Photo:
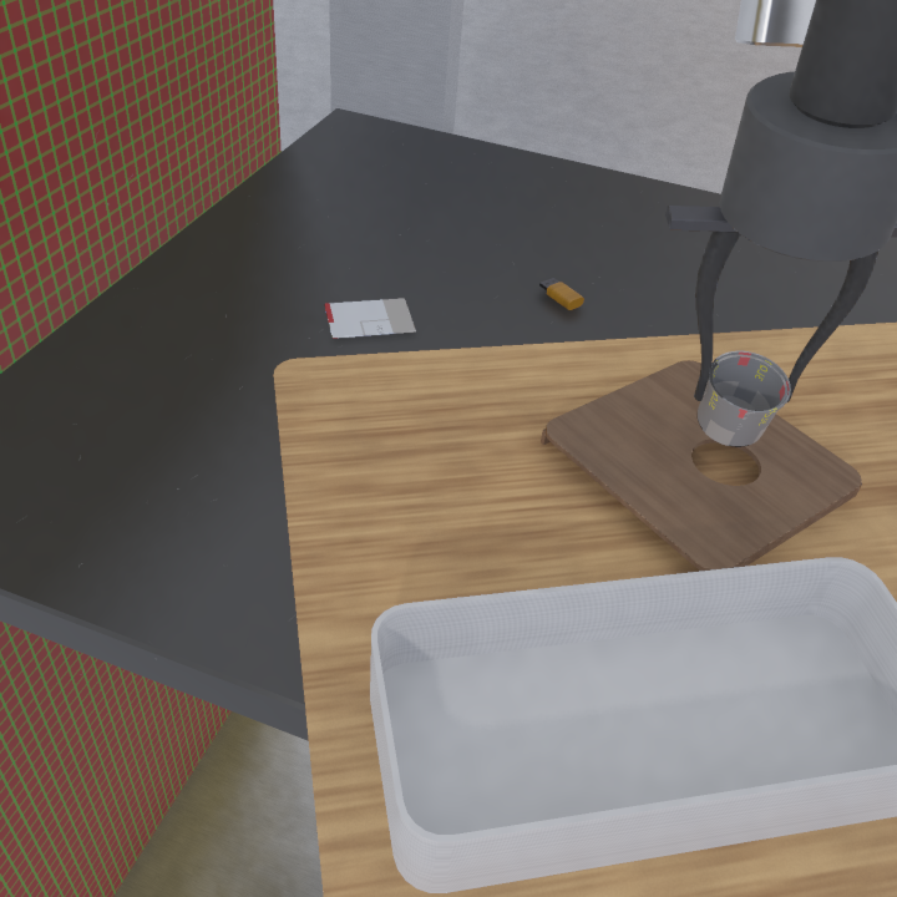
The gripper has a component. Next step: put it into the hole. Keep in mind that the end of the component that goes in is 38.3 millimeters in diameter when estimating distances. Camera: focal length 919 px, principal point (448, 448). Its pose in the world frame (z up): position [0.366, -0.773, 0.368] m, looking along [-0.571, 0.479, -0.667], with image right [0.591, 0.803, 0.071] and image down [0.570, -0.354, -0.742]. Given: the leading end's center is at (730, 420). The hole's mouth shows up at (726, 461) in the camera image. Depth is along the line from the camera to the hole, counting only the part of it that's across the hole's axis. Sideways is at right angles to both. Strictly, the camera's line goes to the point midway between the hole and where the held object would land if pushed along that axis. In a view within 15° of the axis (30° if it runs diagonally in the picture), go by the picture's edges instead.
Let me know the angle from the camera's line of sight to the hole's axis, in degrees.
51
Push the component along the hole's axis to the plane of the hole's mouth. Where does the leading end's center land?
(718, 452)
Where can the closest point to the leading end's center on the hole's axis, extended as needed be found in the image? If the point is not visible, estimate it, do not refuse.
(738, 429)
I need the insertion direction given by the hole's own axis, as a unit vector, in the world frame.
[0.00, 0.00, -1.00]
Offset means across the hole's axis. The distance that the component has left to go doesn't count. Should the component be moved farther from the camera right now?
No
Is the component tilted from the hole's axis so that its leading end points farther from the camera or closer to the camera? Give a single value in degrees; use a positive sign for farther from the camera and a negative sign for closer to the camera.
10
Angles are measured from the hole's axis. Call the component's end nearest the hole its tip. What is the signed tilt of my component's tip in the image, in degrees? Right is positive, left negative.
-4°
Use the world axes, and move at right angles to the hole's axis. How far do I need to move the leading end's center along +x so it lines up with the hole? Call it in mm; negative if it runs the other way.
7.6
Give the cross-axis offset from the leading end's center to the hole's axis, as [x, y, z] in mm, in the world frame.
[7.6, -1.9, 0.0]
